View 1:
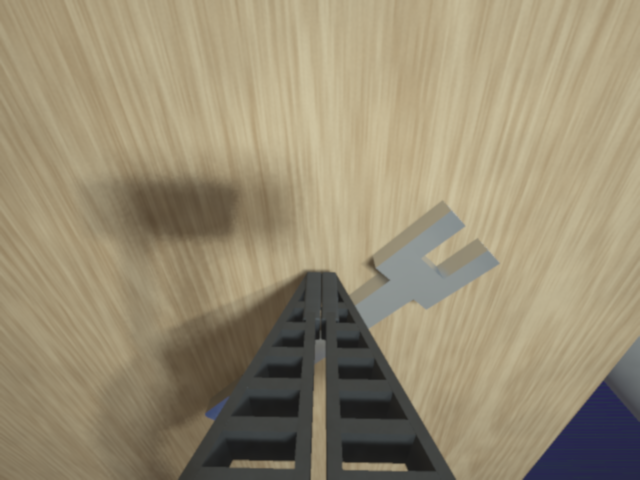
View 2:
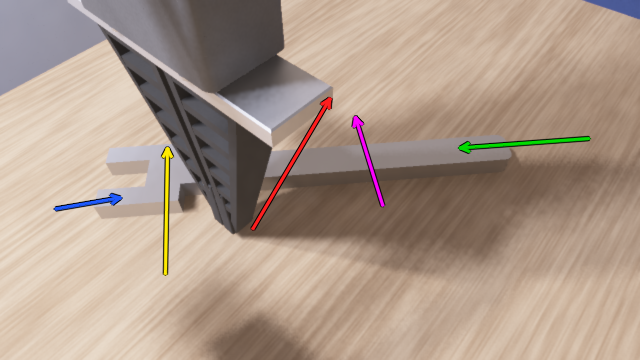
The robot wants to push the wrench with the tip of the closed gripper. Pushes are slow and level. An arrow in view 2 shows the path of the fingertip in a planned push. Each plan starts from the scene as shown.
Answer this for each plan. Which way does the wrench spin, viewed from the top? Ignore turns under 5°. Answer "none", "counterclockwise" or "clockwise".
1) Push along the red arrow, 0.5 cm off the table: clockwise
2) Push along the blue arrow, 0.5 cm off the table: none
